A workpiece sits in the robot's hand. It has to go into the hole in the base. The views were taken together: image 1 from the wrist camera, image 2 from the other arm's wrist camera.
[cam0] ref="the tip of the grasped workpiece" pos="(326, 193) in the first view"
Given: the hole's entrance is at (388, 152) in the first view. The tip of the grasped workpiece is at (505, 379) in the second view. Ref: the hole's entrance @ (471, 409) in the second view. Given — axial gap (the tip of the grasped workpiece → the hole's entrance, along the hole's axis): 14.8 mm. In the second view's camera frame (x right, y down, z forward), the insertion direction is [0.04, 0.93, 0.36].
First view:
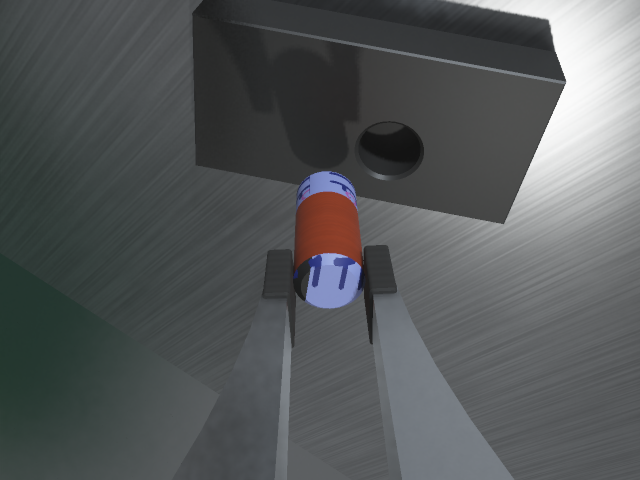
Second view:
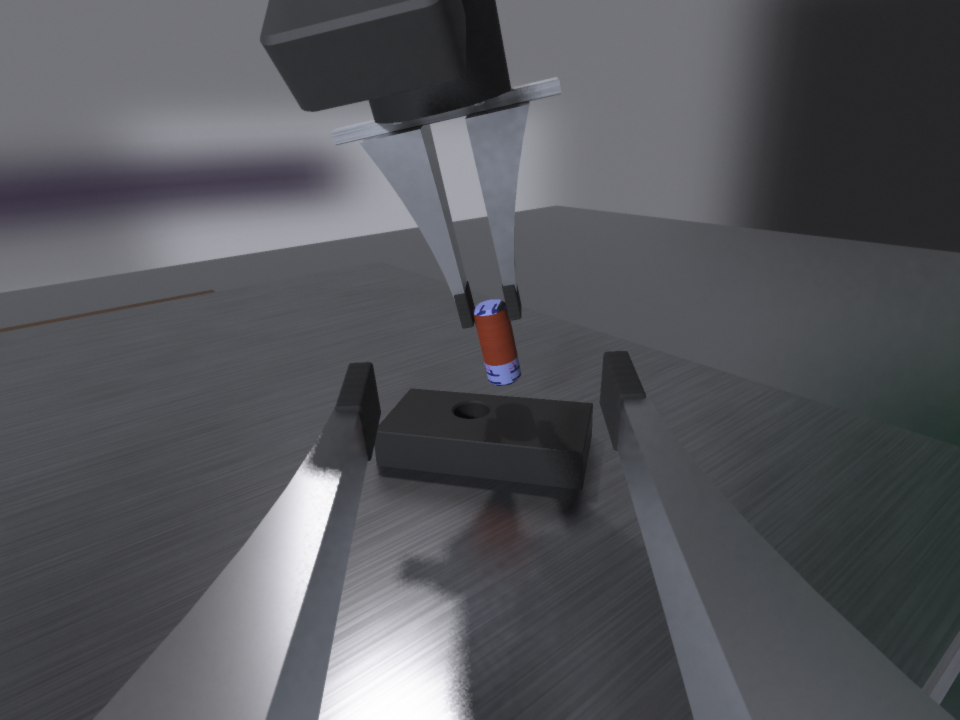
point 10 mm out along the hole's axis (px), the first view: (386, 169)
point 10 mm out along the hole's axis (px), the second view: (470, 392)
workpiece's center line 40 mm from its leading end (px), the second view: (490, 311)
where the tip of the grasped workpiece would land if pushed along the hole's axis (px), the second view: (506, 403)
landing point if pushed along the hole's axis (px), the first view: (332, 167)

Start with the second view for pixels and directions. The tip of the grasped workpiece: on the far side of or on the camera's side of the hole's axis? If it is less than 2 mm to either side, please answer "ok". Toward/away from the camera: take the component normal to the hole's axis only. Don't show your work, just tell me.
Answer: far side

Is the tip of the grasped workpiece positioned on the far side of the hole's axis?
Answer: yes

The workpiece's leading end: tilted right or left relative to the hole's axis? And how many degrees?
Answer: right, 10°

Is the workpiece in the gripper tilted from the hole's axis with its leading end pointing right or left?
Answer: right

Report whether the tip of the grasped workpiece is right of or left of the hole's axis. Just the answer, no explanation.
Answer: right

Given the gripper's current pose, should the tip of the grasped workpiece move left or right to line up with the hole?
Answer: left

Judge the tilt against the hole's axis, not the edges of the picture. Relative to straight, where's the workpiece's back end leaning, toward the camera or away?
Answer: It's leaning toward the camera.

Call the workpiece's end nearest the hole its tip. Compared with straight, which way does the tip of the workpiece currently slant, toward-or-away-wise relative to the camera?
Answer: Away from the camera

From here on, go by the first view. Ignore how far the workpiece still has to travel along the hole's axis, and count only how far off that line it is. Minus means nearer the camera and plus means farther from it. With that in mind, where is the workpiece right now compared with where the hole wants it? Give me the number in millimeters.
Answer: +9 mm

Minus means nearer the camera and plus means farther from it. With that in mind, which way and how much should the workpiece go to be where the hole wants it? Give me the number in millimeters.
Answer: -9 mm

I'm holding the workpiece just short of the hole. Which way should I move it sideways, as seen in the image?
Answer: Right.

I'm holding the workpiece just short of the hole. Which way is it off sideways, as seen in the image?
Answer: Left.
